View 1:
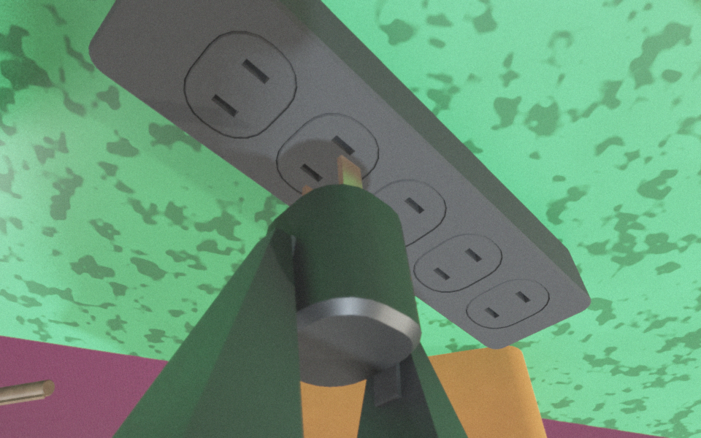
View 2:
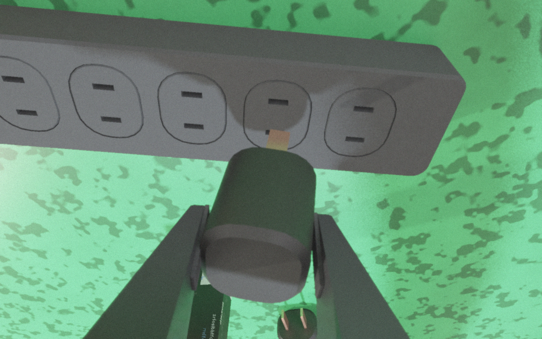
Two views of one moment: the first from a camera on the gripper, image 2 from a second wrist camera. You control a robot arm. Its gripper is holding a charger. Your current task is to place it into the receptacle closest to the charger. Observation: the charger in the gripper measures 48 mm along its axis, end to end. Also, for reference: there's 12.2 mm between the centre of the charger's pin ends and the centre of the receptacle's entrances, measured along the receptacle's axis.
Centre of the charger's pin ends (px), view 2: [278, 147]
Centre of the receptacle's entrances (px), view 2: [276, 118]
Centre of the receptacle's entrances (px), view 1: [327, 159]
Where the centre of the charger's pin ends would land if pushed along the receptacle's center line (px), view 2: [278, 126]
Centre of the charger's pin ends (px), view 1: [330, 177]
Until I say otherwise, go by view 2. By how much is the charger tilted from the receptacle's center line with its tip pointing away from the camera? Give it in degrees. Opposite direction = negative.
1
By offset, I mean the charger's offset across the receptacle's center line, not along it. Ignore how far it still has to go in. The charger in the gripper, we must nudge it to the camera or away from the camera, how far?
To the camera, 3.4 mm.
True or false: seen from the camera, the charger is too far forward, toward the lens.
False
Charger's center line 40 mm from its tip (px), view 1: [337, 317]
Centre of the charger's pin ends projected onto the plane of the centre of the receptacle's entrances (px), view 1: [333, 150]
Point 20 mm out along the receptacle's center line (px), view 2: [276, 154]
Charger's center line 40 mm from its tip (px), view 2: [257, 246]
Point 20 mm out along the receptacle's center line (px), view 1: [322, 207]
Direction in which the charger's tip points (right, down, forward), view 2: [0.14, -0.65, 0.75]
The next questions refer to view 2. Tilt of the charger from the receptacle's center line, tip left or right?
Right
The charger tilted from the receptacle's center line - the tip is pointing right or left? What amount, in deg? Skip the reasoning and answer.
Right, 7°
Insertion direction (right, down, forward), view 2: [0.02, -0.66, 0.75]
